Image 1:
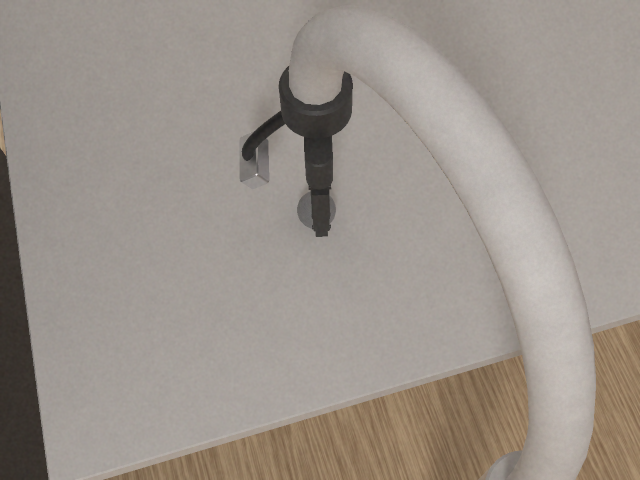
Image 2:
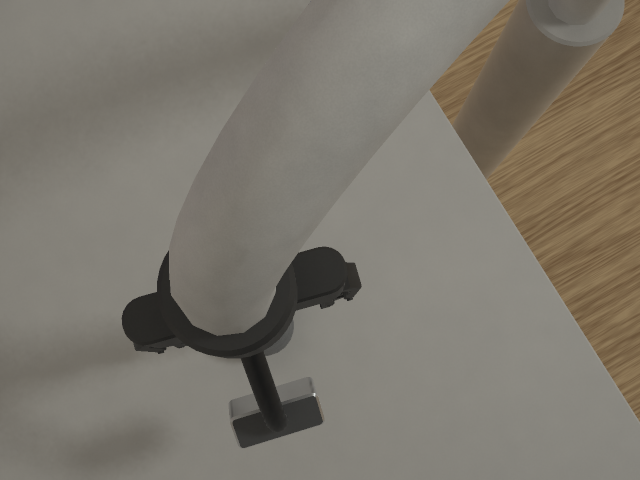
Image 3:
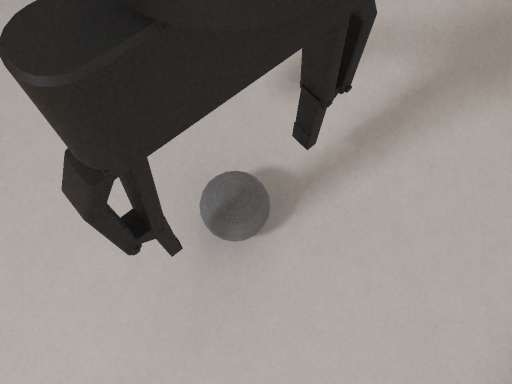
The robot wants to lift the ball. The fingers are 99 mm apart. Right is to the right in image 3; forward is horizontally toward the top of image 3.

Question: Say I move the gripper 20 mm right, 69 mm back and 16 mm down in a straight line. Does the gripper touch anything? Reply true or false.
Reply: false
